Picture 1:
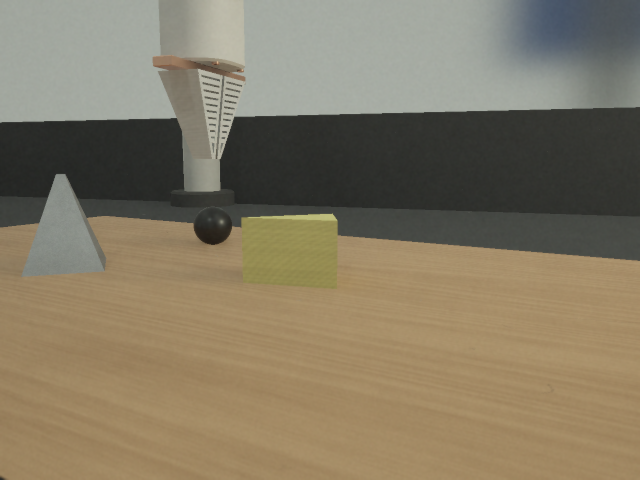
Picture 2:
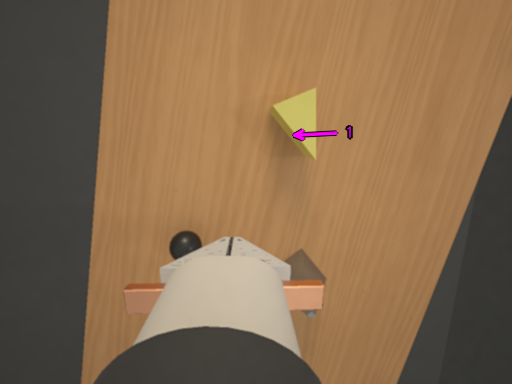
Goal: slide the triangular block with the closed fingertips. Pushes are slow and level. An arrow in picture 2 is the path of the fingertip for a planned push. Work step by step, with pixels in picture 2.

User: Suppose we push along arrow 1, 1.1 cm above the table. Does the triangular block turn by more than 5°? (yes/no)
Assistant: Center of mass: [296, 120]
Path: [335, 133] to [294, 135]
Looking along the push, its line passes 1.2 cm left of the center of mass.
Pushing on the left turns it clockwise.
Answer: yes
